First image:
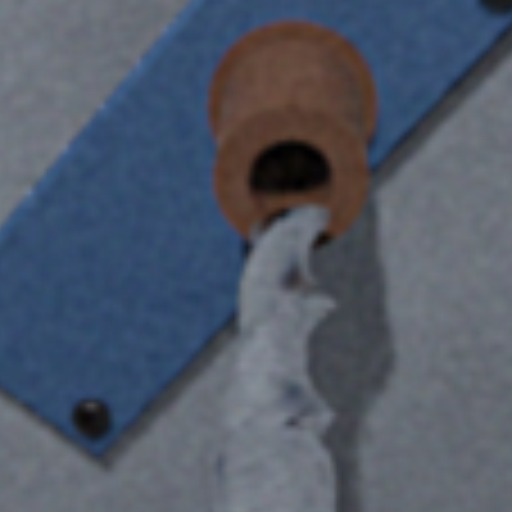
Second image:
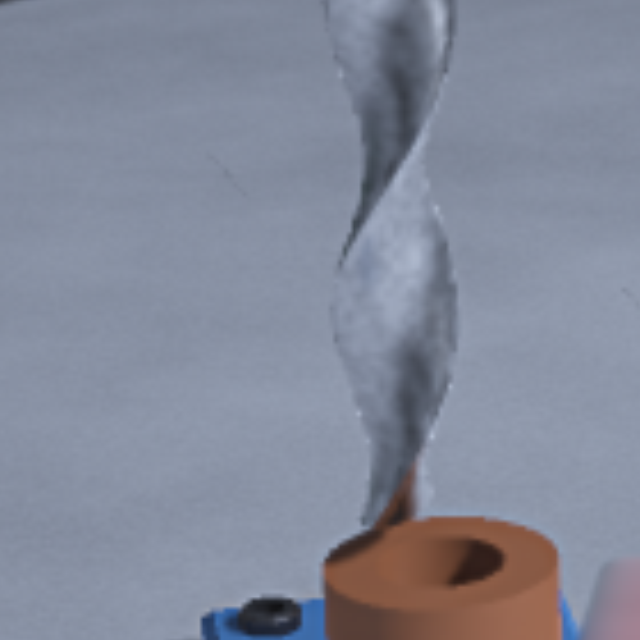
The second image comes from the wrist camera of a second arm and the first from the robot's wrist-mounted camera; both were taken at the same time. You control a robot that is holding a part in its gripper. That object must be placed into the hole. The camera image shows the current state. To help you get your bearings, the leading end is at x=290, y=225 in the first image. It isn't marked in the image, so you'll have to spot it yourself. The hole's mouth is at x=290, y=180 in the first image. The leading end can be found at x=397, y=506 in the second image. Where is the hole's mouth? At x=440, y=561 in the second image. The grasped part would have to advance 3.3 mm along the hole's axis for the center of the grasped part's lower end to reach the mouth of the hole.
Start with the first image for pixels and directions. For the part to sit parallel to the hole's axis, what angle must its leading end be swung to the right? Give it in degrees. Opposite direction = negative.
-1
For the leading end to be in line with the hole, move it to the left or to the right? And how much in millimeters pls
0.1 mm left
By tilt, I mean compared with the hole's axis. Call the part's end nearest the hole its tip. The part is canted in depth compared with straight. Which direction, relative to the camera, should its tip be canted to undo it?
Toward the camera
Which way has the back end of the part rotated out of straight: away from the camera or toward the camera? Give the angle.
Toward the camera, 2°
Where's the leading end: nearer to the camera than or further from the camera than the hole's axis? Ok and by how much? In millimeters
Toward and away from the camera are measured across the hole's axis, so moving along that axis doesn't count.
3.8 mm further
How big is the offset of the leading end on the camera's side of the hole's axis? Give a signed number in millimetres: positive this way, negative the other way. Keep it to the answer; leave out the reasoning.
-3.8
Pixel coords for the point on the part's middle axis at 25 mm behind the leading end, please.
x=284, y=322
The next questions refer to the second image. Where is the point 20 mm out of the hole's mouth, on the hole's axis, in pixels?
x=428, y=294
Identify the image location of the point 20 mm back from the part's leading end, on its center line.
x=393, y=240
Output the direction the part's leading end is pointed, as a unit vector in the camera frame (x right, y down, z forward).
[-0.01, 0.96, 0.28]
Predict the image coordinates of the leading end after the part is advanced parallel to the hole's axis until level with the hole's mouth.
x=399, y=550
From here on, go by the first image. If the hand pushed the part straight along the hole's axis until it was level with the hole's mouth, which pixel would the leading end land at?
x=290, y=213
